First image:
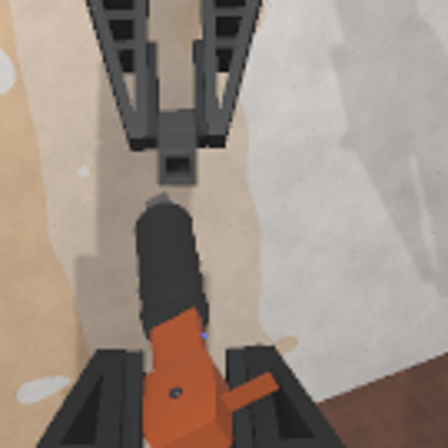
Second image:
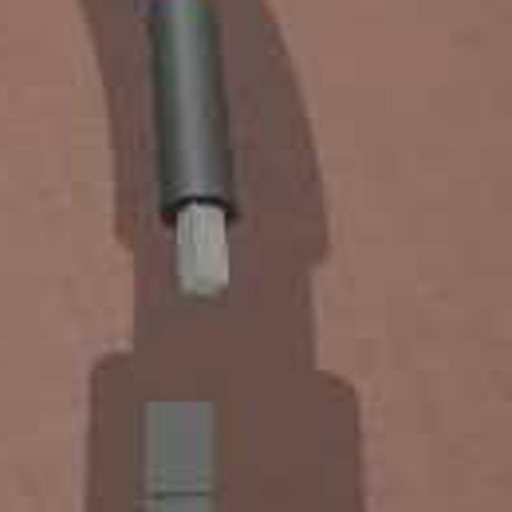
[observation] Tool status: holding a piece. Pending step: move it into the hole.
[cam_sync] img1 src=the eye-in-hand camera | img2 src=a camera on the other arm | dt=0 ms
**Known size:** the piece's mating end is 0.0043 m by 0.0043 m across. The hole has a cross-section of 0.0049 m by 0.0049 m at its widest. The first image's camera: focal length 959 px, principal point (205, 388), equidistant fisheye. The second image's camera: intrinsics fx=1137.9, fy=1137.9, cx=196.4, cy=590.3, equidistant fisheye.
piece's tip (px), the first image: (160, 205)
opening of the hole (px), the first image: (177, 168)
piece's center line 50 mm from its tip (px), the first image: (178, 343)
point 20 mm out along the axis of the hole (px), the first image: (178, 213)
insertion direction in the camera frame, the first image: [-0.03, -0.61, 0.79]
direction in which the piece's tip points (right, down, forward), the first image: [-0.09, -0.55, 0.83]
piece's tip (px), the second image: (205, 286)
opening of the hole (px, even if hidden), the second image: (179, 414)
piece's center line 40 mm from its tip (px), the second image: (184, 33)
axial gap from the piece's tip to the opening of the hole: 17.0 mm
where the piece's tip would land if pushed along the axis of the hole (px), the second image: (207, 413)
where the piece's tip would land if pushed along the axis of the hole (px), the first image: (161, 167)
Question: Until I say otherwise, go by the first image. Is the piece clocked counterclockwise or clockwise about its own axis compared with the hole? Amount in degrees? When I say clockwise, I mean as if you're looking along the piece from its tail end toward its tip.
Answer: Can't tell exactly from this view: probably between 17° counterclockwise and 57° counterclockwise. A closer look or another angle would help.
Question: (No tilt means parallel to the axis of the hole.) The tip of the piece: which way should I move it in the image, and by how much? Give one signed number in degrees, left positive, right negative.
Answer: -3°
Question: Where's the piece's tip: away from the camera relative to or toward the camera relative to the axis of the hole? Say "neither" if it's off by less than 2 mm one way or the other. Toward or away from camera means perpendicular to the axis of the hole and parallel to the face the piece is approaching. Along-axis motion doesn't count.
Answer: neither
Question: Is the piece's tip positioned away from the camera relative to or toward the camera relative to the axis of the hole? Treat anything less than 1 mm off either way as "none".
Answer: none
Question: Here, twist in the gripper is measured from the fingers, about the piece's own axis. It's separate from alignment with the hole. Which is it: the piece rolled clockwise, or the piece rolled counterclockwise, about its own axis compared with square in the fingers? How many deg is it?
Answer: Hard to tell from this view: probably between 16° counterclockwise and 57° counterclockwise. A closer look or another angle would help.
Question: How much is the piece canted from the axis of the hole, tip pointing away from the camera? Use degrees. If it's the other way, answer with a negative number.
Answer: 4
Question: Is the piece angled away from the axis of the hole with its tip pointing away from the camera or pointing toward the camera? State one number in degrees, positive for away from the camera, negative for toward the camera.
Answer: 4
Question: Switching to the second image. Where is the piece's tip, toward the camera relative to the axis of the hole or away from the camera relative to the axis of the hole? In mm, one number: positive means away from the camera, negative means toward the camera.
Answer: -0.3
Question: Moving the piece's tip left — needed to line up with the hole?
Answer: yes
